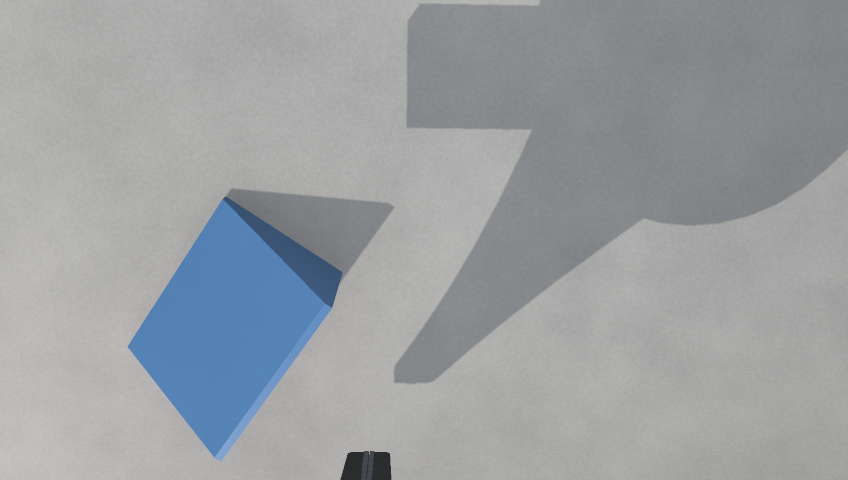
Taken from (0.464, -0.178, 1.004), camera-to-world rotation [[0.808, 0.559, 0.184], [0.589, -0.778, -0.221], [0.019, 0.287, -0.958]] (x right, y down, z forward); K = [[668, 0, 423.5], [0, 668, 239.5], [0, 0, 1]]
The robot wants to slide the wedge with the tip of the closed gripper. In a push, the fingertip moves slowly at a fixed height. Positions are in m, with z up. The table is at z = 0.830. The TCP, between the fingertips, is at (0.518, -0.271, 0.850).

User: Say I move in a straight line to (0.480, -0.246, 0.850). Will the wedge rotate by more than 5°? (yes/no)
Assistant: yes

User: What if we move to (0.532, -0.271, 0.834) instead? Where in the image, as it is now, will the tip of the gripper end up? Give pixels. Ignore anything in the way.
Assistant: (413, 450)

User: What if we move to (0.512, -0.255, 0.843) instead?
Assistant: (386, 390)

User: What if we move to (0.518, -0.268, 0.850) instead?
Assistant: (376, 449)

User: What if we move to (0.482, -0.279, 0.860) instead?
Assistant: (229, 432)
